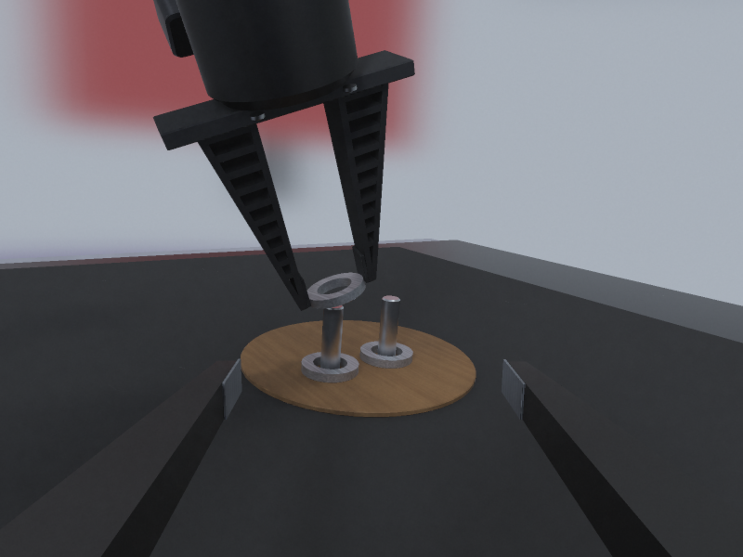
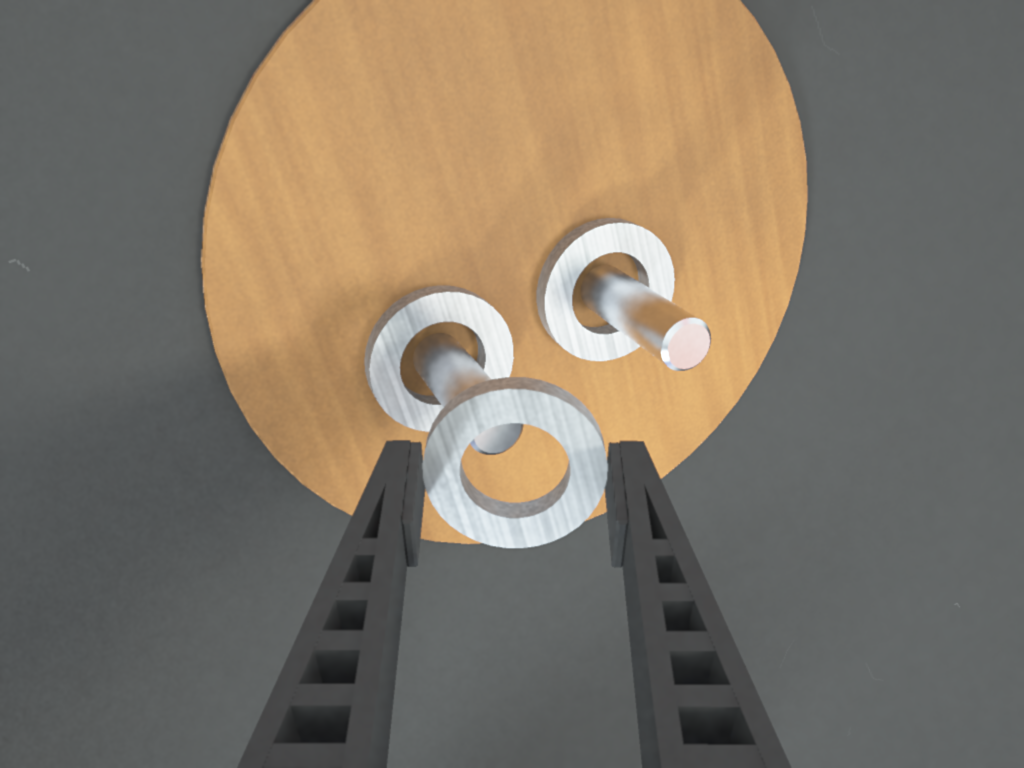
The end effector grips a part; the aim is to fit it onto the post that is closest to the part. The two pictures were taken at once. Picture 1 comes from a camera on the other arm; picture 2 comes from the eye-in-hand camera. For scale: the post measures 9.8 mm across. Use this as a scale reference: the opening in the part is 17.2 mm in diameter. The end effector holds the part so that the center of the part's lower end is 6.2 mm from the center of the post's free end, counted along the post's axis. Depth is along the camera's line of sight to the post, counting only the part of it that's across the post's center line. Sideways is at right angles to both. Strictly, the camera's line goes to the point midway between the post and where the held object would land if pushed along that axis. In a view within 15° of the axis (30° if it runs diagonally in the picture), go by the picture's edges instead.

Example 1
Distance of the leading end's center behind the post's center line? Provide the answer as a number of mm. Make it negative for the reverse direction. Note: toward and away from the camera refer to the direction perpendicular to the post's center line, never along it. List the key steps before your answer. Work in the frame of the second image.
The second image: leading end at (515, 457), post at (497, 430)
The first image: leading end at (336, 294), post at (333, 305)
Let g be the gap along the axis, d the offset away from the second image's camera, and s the offset to the right in the second image
s ≈ -0.5 mm
In the second image it looks 5.0 mm out along the axis: 0.55 g + 0.83 d = 5.0
In the first image it looks 5.5 mm out along the axis: 0.96 g - 0.17 d + 0.23 s = 5.5
Solving: g = 6.2 mm, d = 1.9 mm
=> 1.9
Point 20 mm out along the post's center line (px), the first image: (336, 265)
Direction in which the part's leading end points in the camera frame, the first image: [0.26, 0.89, 0.37]
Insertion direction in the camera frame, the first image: [-0.07, 0.97, 0.23]
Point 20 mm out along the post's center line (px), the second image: (545, 489)
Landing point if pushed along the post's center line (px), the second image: (501, 439)
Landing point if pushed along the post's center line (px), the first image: (336, 306)
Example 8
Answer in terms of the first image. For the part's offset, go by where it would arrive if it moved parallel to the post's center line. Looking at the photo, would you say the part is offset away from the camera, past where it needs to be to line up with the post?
No
